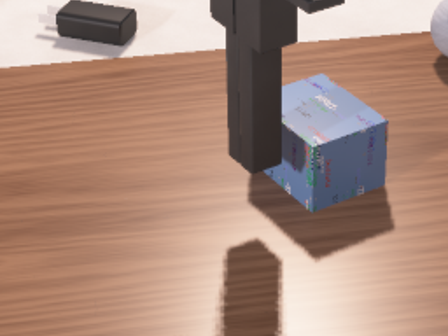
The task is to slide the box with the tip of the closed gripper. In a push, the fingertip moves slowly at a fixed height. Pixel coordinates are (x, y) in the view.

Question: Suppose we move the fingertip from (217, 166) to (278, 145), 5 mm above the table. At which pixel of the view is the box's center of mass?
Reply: (317, 140)

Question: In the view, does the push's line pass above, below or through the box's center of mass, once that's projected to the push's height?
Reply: Above it

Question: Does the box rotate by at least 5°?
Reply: Yes
